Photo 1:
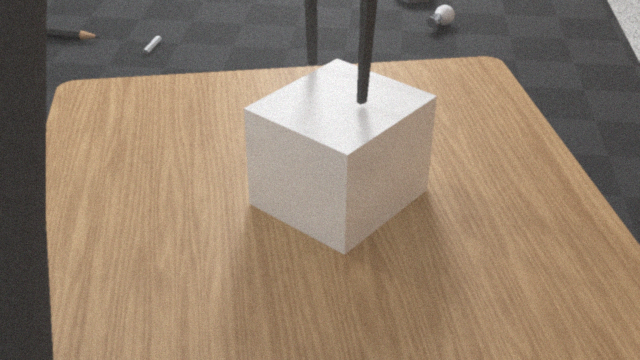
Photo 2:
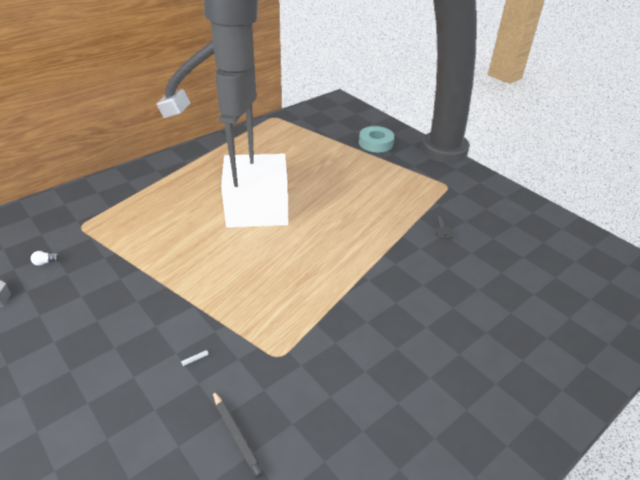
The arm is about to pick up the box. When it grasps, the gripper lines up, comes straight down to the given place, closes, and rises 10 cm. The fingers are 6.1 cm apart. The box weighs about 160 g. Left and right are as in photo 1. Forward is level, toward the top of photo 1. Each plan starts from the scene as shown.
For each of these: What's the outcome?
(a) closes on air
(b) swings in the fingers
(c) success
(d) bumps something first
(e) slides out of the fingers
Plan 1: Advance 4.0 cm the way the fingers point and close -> d
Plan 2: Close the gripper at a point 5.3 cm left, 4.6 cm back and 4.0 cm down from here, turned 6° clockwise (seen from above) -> e
